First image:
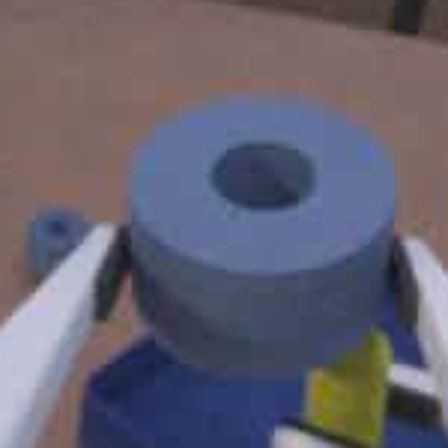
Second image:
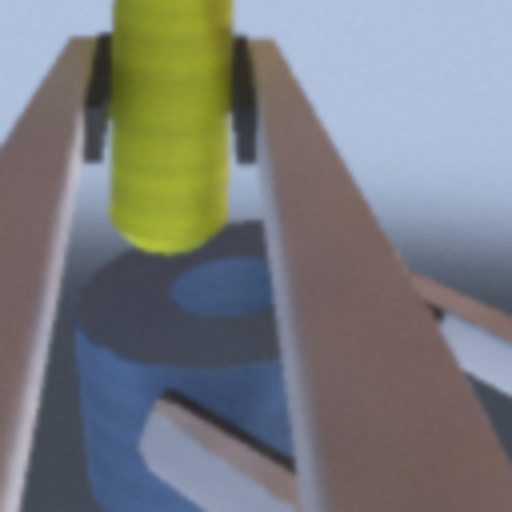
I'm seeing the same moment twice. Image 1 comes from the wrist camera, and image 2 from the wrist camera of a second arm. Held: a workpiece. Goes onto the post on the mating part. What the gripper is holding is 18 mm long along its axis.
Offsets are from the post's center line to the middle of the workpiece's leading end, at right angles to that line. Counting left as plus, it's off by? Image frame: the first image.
14 mm
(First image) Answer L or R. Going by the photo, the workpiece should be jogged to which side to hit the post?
R
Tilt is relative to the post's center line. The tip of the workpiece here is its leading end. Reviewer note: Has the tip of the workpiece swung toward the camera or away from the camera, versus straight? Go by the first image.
The tip has swung 7° away from the camera.
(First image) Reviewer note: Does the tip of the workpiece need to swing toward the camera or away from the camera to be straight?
The tip needs to swing 7° toward the camera.
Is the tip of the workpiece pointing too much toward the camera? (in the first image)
No
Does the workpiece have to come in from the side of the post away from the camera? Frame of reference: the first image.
No
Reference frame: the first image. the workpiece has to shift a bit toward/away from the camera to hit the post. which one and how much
away, 3 mm
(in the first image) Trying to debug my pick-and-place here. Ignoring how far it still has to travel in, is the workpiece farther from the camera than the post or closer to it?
Closer
